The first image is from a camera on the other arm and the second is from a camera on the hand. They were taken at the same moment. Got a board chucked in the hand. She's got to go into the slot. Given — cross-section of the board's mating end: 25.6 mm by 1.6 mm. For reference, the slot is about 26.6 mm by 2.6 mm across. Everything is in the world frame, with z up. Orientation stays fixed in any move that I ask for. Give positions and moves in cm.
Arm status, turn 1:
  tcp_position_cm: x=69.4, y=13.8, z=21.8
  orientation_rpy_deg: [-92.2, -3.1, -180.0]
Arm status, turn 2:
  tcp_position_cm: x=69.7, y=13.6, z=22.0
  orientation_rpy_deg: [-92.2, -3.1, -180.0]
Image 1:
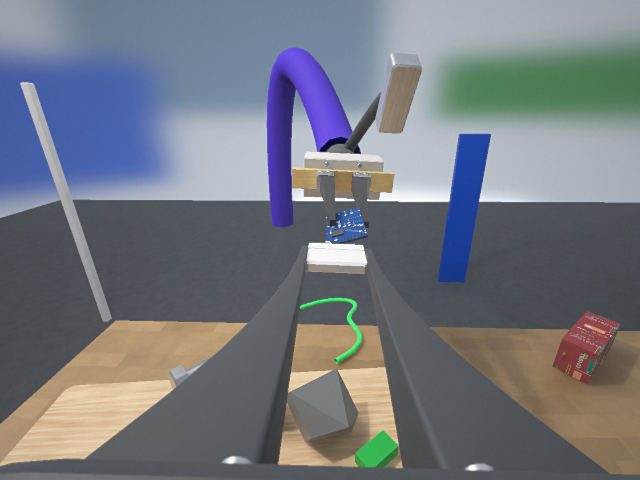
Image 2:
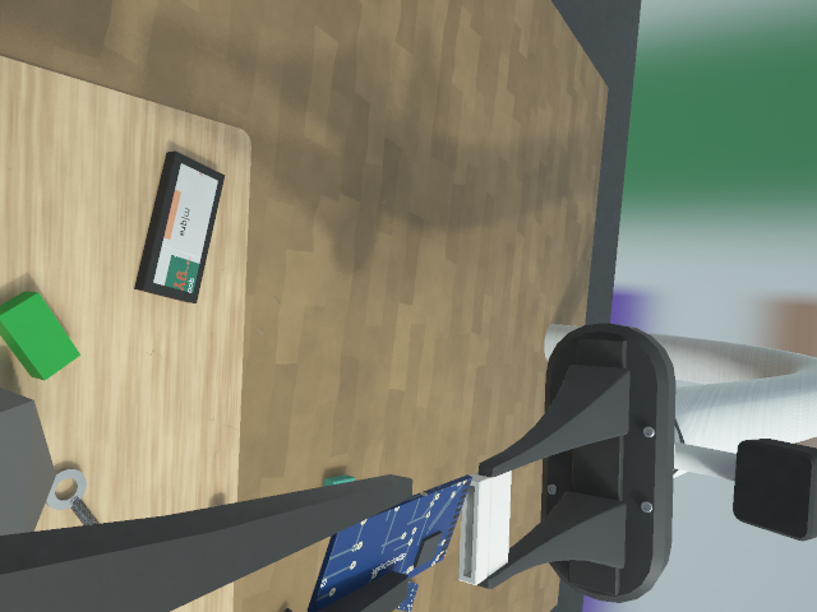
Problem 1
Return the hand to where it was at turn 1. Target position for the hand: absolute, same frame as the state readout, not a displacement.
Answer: x=69.4, y=13.8, z=21.8
